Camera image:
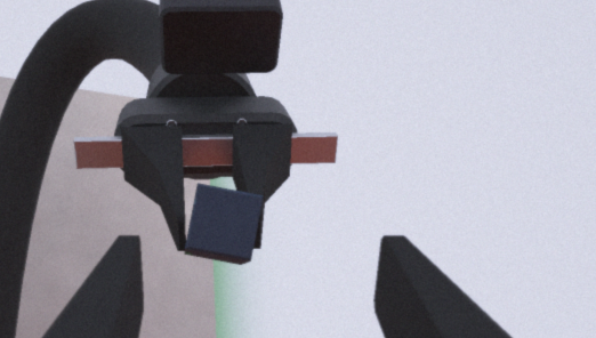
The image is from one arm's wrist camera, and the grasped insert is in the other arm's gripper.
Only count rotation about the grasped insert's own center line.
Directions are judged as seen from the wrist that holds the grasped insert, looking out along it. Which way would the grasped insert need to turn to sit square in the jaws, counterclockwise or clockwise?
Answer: clockwise
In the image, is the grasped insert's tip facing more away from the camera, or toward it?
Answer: toward
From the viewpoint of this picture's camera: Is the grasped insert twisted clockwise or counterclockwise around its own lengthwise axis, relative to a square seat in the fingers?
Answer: clockwise
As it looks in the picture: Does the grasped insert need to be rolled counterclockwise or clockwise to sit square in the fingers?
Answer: counterclockwise
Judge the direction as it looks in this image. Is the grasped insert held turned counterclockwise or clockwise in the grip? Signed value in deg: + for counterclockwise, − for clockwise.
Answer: -12.5
